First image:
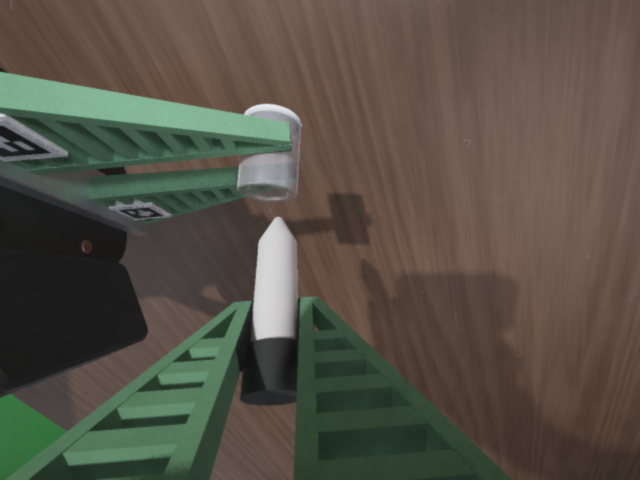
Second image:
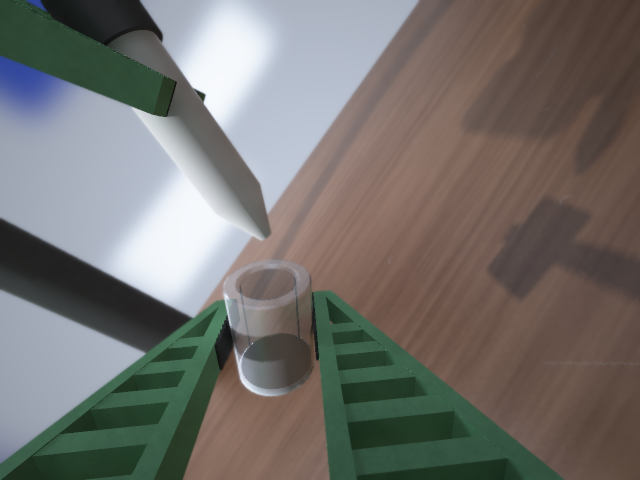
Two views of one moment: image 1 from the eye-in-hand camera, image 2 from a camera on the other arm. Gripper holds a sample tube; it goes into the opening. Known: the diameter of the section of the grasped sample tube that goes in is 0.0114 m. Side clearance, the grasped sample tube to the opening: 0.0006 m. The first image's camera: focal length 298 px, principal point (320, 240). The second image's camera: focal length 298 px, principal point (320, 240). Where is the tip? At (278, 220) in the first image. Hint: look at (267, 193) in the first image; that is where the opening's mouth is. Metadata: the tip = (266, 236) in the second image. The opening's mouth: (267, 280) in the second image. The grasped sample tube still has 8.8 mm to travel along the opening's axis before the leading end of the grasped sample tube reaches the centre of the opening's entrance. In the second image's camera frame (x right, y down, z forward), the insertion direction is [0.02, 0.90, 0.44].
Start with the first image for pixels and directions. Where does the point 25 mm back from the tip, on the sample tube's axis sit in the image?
(276, 286)
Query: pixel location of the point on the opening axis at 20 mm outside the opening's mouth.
(263, 253)
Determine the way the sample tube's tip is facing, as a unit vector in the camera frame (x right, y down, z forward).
[-0.07, -0.76, 0.64]
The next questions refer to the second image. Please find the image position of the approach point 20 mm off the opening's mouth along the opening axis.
(257, 193)
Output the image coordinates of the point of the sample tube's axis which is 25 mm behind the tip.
(192, 136)
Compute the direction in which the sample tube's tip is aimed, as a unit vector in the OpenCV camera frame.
[0.53, 0.79, 0.32]
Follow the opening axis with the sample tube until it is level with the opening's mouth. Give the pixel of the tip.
(269, 270)
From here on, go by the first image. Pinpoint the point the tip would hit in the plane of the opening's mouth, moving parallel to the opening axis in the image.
(280, 194)
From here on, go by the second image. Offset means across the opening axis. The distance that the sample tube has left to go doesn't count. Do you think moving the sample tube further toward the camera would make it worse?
No
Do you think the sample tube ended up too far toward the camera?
No
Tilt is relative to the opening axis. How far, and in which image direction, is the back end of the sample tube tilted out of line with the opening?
29° to the left
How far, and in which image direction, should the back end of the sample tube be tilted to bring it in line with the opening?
29° to the right
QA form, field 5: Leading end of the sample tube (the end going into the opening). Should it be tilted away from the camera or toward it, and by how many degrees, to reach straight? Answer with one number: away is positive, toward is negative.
11°
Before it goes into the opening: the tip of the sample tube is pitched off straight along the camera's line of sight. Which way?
Toward the lens
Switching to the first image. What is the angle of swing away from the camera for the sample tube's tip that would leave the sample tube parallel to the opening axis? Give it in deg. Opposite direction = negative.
-31
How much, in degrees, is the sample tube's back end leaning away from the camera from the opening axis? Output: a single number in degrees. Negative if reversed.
-31
